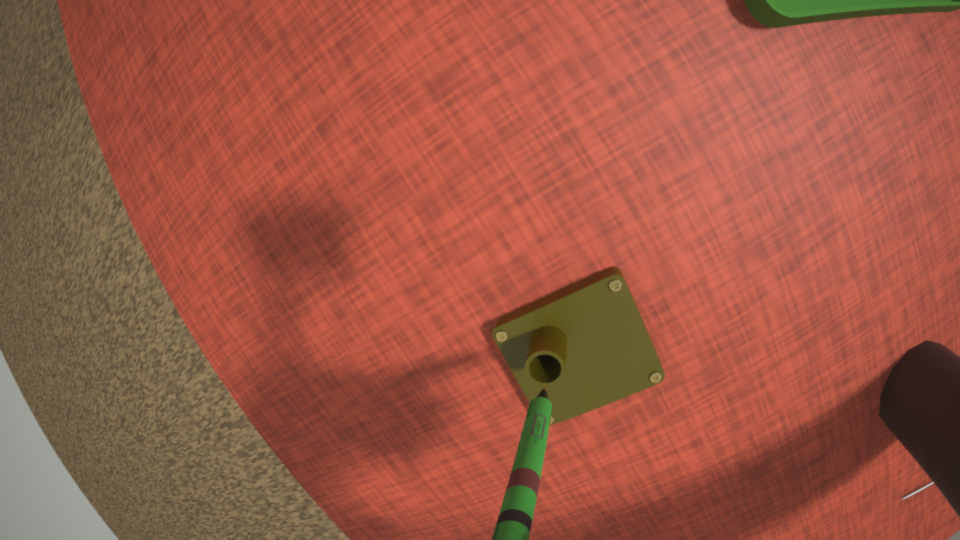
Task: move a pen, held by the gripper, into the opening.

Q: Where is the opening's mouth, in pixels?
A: (545, 369)

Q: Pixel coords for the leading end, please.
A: (544, 387)

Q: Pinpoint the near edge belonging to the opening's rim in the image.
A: (547, 354)

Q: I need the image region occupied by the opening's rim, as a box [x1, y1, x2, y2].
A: [528, 354, 561, 383]

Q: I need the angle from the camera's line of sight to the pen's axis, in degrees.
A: 27 deg

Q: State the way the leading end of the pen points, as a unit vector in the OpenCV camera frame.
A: [0.22, -0.21, 0.95]

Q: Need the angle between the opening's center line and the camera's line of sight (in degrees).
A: 28 deg

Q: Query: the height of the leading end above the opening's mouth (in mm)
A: 18.0 mm

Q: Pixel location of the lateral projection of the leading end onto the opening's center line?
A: (542, 387)

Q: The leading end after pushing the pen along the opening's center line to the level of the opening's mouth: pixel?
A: (547, 369)

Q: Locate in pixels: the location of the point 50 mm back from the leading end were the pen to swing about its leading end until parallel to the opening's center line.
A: (533, 458)

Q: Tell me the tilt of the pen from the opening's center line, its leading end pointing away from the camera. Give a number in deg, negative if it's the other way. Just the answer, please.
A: 3

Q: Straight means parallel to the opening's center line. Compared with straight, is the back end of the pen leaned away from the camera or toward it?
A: Toward the camera

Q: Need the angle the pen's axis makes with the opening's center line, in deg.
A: 3 deg
